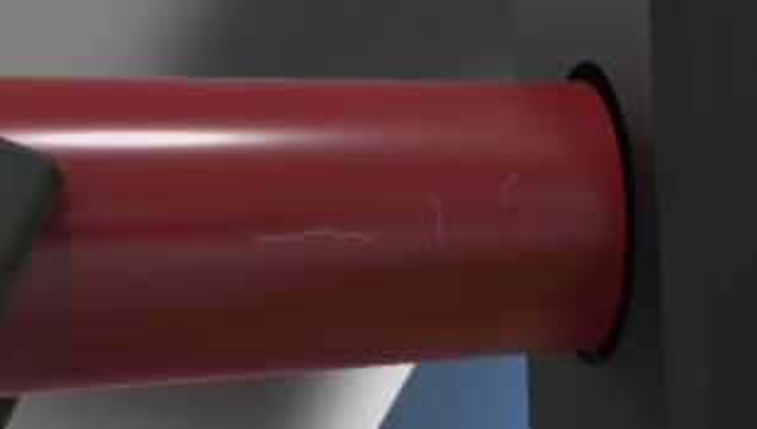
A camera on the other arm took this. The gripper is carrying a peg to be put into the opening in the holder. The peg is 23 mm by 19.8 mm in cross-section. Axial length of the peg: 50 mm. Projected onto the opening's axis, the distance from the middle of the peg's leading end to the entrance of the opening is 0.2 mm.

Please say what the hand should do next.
It's lined up and straight, so slide it straight in.

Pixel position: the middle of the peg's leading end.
[582, 215]

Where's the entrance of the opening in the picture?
[585, 213]

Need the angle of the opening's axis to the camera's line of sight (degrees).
73 degrees

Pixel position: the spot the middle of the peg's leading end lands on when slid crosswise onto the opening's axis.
[583, 214]

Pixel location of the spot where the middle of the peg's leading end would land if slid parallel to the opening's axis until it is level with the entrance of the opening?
[584, 215]

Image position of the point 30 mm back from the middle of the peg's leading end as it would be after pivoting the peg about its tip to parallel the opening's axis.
[131, 231]
